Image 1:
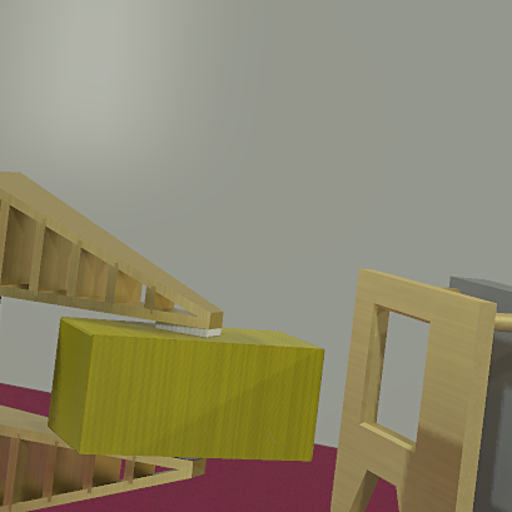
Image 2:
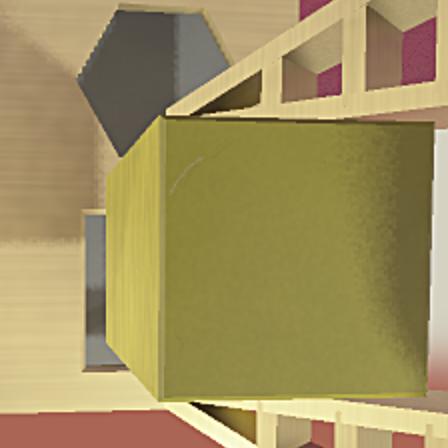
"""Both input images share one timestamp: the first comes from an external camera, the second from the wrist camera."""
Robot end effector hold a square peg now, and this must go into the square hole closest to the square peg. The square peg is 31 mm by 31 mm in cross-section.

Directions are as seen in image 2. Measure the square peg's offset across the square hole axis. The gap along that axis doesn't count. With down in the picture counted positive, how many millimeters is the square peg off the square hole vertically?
-7 mm

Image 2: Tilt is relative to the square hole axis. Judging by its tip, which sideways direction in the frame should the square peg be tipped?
Left

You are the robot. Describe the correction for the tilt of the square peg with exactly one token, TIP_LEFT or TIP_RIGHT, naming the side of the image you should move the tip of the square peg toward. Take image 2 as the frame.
TIP_LEFT

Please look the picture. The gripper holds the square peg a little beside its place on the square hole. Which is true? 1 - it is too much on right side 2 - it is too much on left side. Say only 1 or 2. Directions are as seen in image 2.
2

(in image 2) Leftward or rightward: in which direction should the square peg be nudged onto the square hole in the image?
Rightward
